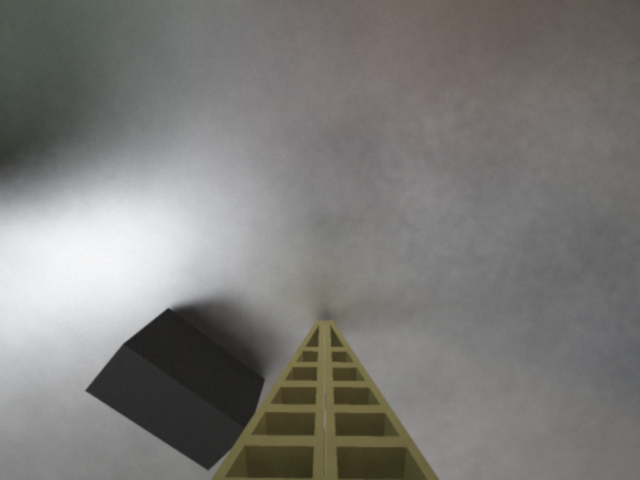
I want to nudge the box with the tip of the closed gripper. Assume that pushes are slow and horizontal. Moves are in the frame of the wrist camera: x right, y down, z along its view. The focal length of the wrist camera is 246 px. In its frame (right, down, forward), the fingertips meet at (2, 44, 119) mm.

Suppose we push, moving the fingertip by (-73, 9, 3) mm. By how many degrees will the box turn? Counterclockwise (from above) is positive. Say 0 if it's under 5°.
32
